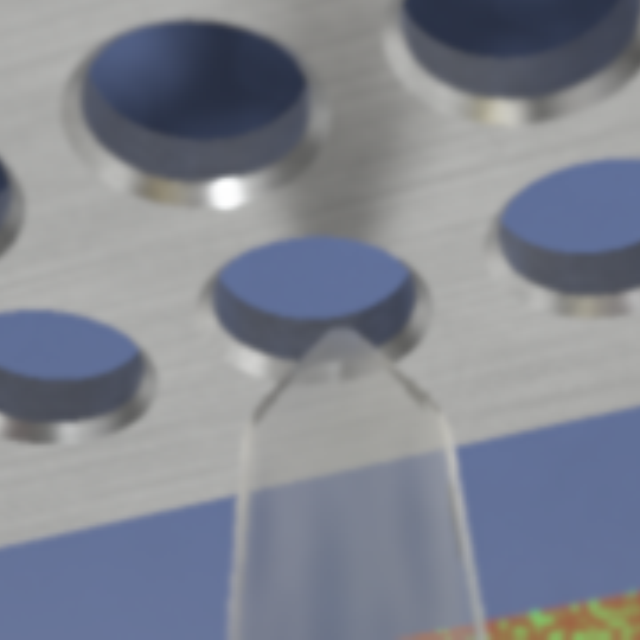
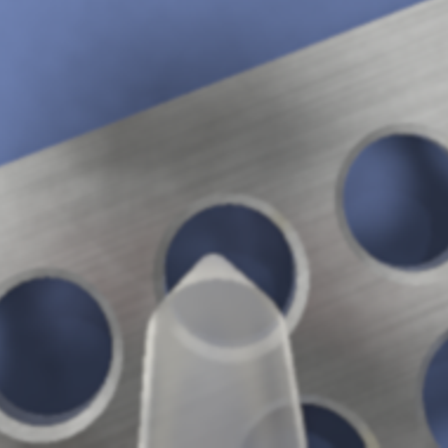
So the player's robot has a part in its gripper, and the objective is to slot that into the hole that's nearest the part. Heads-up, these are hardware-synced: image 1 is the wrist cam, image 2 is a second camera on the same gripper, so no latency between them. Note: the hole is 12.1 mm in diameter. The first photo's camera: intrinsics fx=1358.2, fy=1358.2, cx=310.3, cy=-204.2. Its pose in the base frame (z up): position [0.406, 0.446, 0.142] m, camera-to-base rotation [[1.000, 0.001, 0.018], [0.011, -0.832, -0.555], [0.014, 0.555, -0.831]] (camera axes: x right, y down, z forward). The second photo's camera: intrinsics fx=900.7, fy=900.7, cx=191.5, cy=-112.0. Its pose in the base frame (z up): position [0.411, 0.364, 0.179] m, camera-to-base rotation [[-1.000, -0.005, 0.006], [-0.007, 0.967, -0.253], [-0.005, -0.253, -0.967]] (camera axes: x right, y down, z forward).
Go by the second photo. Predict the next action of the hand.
Tilt the part's back end 24° up in the image, pivoting on its leading end. Move the part 1.5 mm right and 0.8 mm down in the image. Then guide it straight in.
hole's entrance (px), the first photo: (314,314)
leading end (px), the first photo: (341,349)
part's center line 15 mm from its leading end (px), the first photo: (350,533)
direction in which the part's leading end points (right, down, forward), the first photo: [-0.01, -0.17, 0.99]
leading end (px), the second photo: (213,269)
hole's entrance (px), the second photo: (230,276)
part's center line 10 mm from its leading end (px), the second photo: (217,345)
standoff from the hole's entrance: 1.8 mm
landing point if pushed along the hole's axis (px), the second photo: (213,265)
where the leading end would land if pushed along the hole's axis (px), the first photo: (340,322)
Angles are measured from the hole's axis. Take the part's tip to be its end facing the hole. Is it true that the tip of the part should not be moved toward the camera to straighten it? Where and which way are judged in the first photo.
No
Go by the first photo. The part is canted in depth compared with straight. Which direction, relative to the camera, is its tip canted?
Away from the camera
